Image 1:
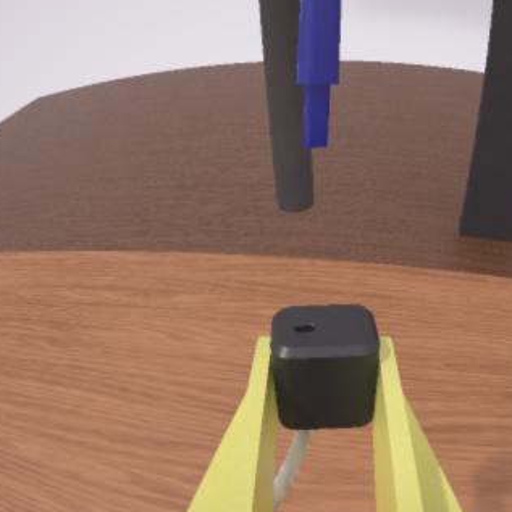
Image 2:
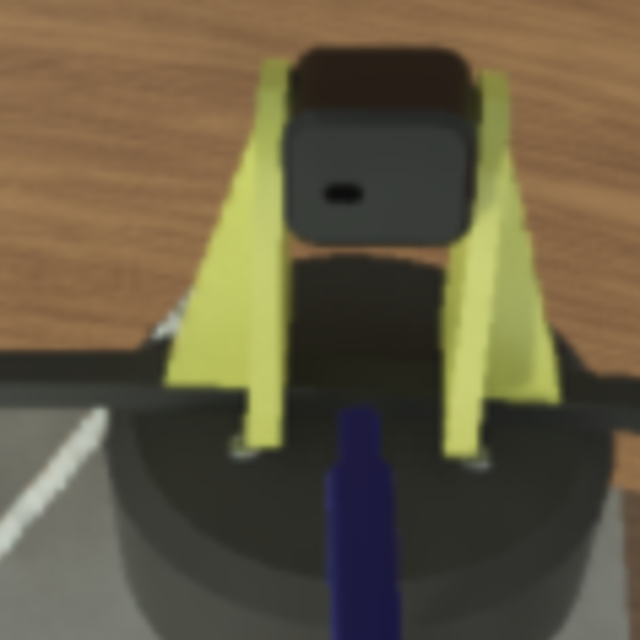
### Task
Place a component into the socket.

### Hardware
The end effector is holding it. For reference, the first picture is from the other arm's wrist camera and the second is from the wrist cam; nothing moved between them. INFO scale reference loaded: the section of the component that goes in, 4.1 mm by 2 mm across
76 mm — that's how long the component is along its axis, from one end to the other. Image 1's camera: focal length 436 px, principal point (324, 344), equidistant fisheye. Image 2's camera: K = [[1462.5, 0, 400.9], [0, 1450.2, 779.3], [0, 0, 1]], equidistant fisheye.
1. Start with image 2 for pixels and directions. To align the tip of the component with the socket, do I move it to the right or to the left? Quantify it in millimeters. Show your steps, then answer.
Leading end at (357, 415), socket at (343, 194)
Gap along the axis ≈ 39.9 mm
Pushed straight in, it lands at (367, 230)
Its miss has a component of 26.9 px to the right
Scale that way ≈ 8.29 px/mm
Offset = 26.9 / 8.29 = 3.2 mm
So: left, 3.2 mm
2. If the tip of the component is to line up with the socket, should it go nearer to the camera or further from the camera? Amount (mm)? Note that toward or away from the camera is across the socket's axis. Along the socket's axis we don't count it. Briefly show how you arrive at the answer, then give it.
Image 2: leading end at (357, 415), socket at (343, 194)
Image 1: leading end at (315, 146), socket at (304, 328)
Let g be the gap along the axis, d the offset away from image 2's camera, and s the offset to the right in image 2
s ≈ 3.2 mm
In image 2 it looks 22.3 mm out along the axis: 0.45 g + 0.89 d - 0.02 s = 22.3
In image 1 it looks 29.7 mm out along the axis: 0.82 g - 0.57 d - 0.04 s = 29.7
Solving: g = 39.8 mm, d = 5.0 mm
So: nearer, 5.0 mm
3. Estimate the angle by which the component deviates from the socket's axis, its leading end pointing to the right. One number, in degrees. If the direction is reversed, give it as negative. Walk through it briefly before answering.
Leading end at (357, 415)
30 mm back along its center line: (365, 617)
If it were straight, that would be at (347, 617)
The difference has a component of 18.0 px to the right
At about 11.74 px/mm, that's 18.0 / 11.74 = 1.5 mm
Its back end leans asin(1.5 / 30) = 3° that way, so its leading end points to the left
So: -3
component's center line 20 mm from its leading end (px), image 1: (320, 27)
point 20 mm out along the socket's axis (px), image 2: (336, 274)
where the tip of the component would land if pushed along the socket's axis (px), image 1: (319, 341)
